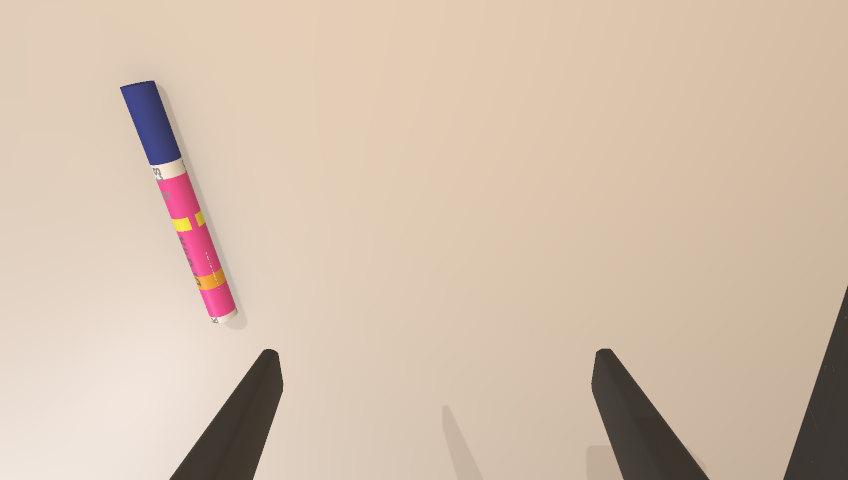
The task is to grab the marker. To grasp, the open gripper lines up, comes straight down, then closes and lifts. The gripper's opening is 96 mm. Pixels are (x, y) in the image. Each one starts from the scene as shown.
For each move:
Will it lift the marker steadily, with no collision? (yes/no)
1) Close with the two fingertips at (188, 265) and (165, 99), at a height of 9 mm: no
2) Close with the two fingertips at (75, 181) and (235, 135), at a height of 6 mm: yes
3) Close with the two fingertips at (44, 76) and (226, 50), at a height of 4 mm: no
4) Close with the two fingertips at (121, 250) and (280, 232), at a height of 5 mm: yes
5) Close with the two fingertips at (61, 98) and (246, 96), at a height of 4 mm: yes
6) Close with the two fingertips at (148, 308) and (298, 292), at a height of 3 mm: yes
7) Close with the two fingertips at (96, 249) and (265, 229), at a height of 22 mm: no
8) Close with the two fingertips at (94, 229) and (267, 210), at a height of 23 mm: no
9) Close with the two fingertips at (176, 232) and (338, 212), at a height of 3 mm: no
